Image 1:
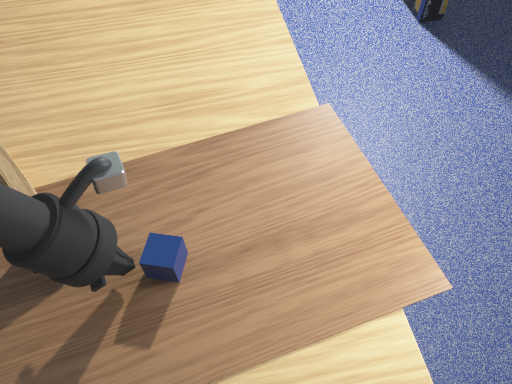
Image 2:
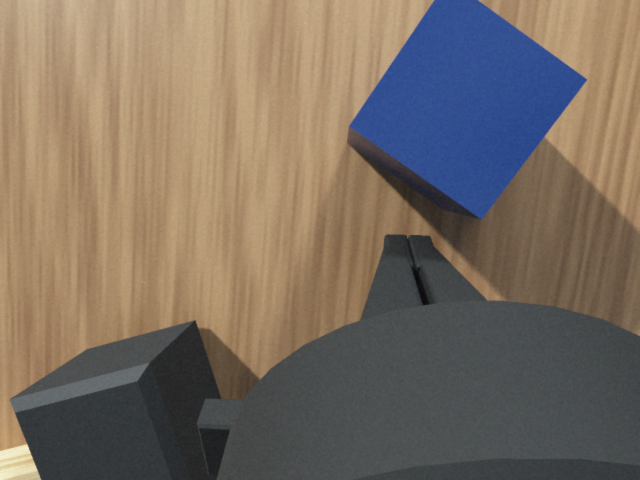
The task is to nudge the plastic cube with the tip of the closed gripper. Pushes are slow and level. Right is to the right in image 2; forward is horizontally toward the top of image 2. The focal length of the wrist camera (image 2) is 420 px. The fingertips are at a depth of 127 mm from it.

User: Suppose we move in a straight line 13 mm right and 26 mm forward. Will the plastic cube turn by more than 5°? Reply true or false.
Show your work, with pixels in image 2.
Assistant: The push goes from [404, 262] to [450, 175].
In image 2, it goes mostly up.
The center of mass is at [445, 116]. Projected to the push's height, it's at [441, 119].
The push's line passes right of the center of mass.
Pushing up, right of the center of mass, turns it counterclockwise.
Answer: true

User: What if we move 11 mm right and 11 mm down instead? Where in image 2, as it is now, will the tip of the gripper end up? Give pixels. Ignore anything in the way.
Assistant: [432, 256]

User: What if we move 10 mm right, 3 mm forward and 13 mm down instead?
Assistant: [428, 246]

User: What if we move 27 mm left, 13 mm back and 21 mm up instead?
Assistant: [308, 324]
